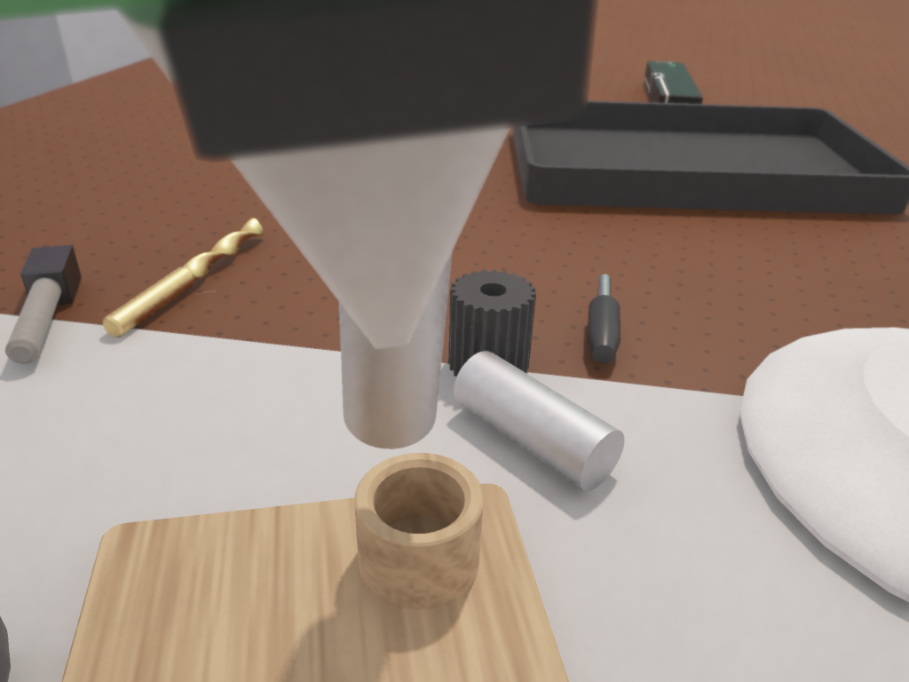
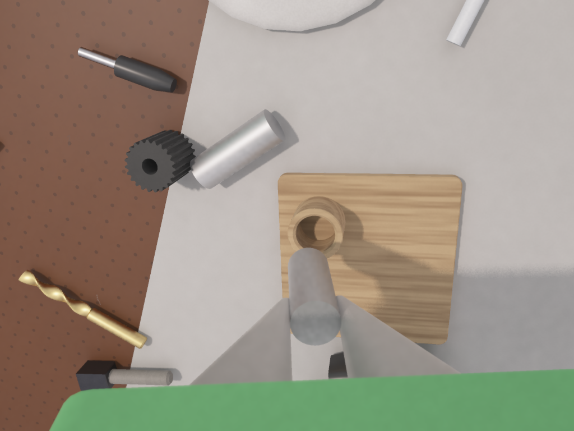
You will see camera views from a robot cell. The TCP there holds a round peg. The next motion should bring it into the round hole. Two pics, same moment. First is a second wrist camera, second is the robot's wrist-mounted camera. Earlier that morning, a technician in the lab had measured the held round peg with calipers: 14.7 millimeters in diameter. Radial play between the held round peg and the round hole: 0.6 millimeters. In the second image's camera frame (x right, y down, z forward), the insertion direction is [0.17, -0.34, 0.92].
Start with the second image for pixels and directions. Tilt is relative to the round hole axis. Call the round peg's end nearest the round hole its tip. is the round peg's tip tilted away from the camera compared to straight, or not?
yes

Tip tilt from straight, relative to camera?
4° away from the camera.

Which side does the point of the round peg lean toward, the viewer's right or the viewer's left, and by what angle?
The viewer's left, 10°

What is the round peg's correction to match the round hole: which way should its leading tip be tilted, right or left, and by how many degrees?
Right, 10 degrees

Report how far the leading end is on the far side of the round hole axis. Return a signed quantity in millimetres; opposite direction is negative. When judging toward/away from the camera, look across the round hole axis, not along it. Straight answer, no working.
4.5
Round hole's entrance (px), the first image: (419, 494)
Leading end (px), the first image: (390, 412)
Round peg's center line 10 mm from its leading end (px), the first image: (391, 368)
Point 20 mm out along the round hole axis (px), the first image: (419, 402)
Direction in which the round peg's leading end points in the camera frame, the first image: [-0.08, 0.72, 0.69]
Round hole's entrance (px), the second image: (314, 235)
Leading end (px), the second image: (308, 266)
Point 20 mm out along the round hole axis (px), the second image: (308, 256)
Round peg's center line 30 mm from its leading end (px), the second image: (313, 308)
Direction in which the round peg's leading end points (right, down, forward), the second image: [-0.01, -0.32, 0.95]
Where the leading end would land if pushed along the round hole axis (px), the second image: (314, 246)
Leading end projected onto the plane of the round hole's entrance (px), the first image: (392, 495)
